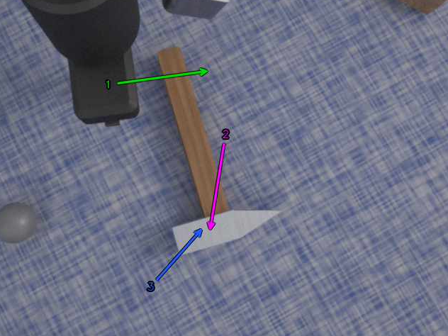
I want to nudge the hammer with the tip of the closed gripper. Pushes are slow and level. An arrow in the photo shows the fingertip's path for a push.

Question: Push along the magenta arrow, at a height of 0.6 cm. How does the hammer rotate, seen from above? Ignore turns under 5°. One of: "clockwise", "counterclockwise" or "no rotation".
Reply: counterclockwise
